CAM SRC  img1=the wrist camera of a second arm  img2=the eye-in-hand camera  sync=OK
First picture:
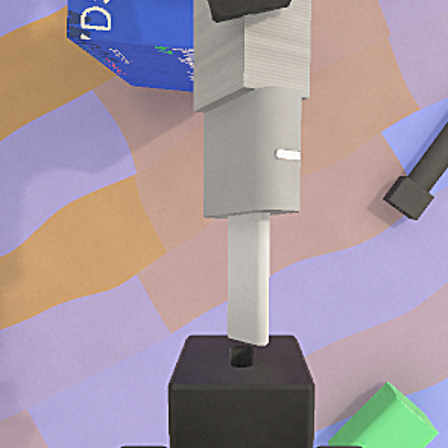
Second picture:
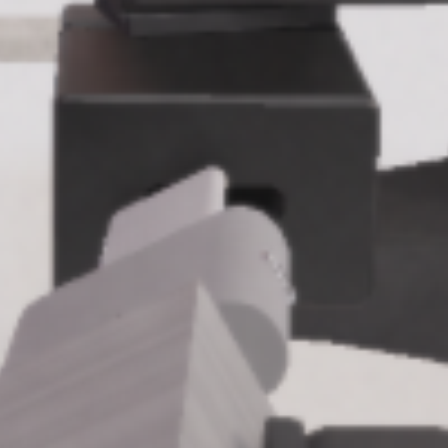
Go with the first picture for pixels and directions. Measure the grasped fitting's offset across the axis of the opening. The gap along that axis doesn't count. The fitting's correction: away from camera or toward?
Toward the camera.
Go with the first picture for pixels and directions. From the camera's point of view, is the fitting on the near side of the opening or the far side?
The far side.
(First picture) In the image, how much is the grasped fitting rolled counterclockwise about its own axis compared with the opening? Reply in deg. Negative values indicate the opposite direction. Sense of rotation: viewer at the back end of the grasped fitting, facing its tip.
+30
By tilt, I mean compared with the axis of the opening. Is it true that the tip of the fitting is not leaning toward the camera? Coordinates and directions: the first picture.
No
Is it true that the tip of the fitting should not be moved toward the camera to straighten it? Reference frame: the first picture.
Yes
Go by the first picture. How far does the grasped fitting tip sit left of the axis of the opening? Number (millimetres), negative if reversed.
-0.6
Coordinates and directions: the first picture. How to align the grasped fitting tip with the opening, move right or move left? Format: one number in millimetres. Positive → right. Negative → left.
-0.6
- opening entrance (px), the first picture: [241, 355]
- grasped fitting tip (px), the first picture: [246, 340]
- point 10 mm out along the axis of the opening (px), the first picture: [241, 264]
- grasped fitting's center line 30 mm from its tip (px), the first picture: [249, 67]
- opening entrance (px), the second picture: [214, 204]
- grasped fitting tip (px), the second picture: [168, 199]
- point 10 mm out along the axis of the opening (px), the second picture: [225, 270]
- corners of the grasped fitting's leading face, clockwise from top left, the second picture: [108, 216], [217, 163], [229, 183], [119, 236]
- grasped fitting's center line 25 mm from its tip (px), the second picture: [132, 390]
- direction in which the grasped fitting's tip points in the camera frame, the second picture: [0.12, -0.22, 0.97]
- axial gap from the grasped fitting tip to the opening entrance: 0.9 mm
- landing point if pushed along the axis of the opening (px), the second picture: [167, 194]
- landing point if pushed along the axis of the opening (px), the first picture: [246, 348]
